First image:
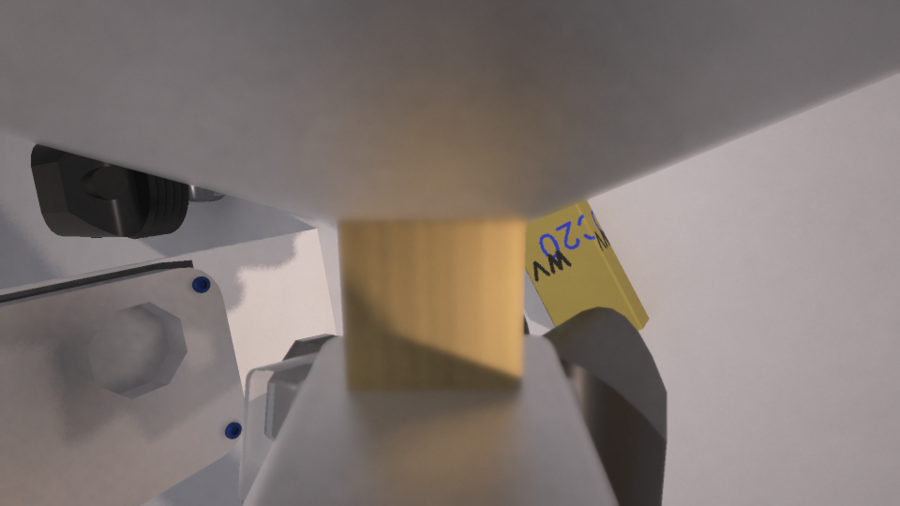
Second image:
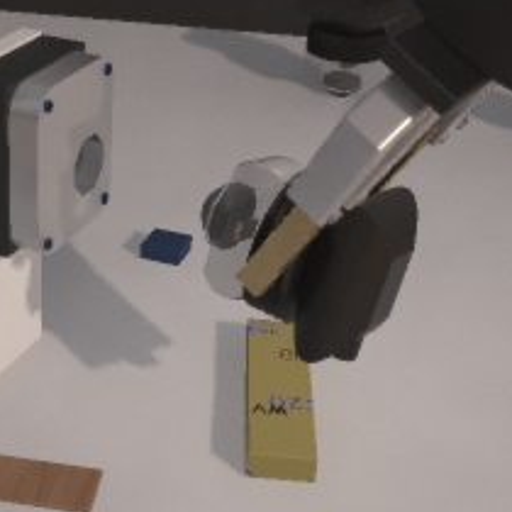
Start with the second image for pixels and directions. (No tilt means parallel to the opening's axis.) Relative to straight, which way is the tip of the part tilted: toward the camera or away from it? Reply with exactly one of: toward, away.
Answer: away

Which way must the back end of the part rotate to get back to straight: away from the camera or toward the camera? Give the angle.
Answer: Away from the camera, 5°

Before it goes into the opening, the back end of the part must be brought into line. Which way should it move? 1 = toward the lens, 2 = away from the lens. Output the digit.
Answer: 2

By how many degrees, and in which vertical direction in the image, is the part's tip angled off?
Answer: 10° up

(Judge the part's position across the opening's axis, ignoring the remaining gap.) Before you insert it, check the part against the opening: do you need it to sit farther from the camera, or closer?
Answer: Farther

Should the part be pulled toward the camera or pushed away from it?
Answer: pushed

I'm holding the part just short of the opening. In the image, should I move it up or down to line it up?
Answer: up

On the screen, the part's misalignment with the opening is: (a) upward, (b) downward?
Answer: (b) downward

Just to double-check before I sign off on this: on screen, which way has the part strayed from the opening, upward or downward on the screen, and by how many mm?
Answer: Downward, 4 mm
